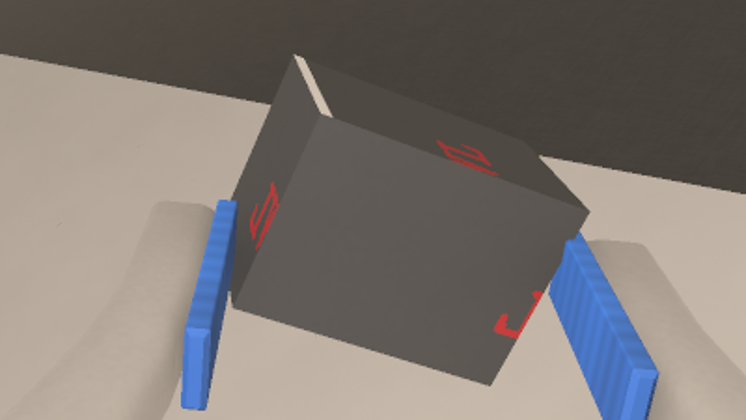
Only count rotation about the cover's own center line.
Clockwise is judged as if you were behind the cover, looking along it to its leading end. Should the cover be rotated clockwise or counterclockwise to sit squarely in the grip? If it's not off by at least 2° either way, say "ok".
counterclockwise
